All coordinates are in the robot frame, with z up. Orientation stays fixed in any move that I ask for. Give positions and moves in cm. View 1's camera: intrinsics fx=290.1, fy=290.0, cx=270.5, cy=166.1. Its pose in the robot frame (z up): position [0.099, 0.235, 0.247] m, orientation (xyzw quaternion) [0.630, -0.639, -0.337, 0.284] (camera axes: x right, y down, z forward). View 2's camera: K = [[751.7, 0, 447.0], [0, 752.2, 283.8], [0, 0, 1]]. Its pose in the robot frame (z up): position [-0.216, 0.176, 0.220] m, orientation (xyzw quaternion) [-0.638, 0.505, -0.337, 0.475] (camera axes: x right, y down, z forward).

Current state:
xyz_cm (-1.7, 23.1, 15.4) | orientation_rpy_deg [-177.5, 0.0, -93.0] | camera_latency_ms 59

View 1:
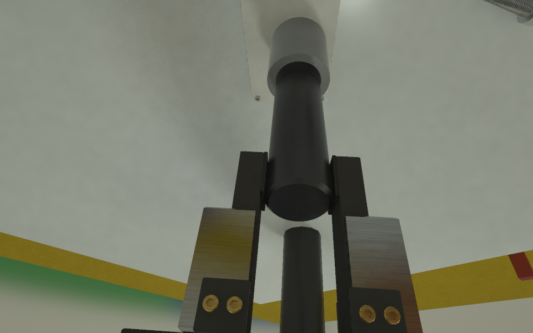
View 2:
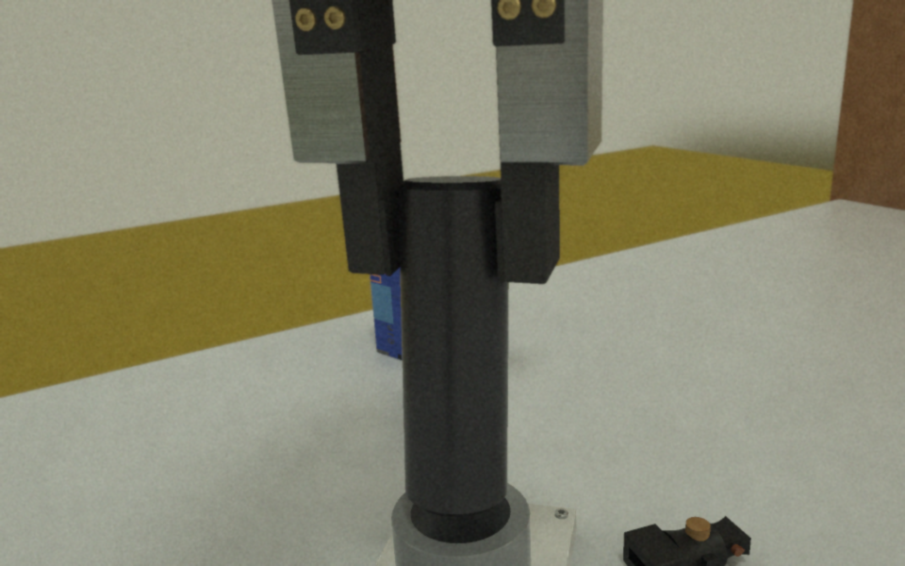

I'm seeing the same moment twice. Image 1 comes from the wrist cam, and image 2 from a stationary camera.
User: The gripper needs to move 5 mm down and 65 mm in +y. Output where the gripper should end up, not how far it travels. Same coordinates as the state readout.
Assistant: (-1.7, 29.6, 14.9)
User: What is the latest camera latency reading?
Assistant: 59 ms
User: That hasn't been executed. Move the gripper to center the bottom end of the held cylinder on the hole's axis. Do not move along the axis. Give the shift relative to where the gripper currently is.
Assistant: (0.3, 0.0, 0.0)
